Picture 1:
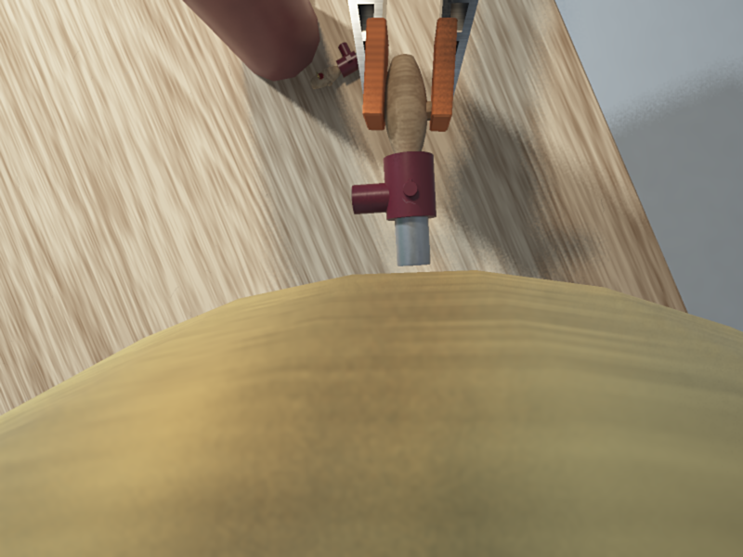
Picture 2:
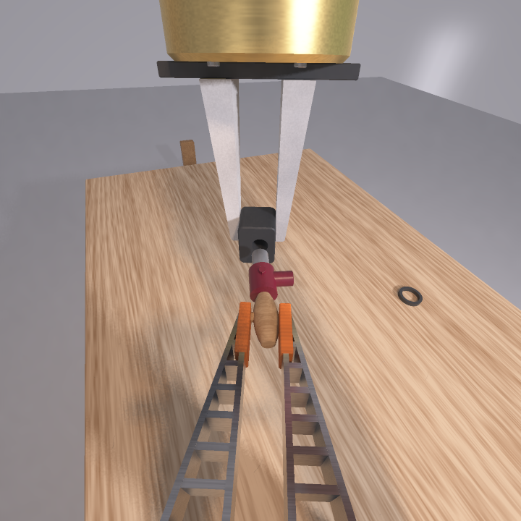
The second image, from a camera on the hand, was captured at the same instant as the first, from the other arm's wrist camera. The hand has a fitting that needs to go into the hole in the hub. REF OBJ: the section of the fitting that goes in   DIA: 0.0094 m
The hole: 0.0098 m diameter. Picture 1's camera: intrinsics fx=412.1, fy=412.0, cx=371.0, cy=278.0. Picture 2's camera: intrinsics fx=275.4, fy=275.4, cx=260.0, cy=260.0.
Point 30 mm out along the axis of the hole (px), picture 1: (418, 185)
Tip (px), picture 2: (259, 254)
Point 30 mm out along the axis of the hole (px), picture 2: (257, 283)
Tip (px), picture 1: (413, 265)
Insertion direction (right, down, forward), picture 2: [0.04, -0.69, 0.72]
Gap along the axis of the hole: 8 mm

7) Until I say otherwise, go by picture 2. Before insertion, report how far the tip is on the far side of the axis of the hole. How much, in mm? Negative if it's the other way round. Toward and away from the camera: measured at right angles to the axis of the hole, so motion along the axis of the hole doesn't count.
0
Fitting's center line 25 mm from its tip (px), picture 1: (409, 175)
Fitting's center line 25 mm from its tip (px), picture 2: (263, 288)
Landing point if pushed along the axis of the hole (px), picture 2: (260, 245)

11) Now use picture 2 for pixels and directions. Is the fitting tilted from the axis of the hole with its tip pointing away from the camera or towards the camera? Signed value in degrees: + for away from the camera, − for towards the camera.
-1
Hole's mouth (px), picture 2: (259, 245)
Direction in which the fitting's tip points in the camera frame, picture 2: [-0.07, -0.70, 0.71]
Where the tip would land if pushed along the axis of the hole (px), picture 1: (412, 293)
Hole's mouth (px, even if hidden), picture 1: (413, 293)

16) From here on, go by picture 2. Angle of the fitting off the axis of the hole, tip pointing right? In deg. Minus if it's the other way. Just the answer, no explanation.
-6

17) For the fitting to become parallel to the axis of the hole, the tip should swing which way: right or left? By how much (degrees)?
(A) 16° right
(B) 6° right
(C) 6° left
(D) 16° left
B

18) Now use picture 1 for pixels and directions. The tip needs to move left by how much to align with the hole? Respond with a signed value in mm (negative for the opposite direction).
0
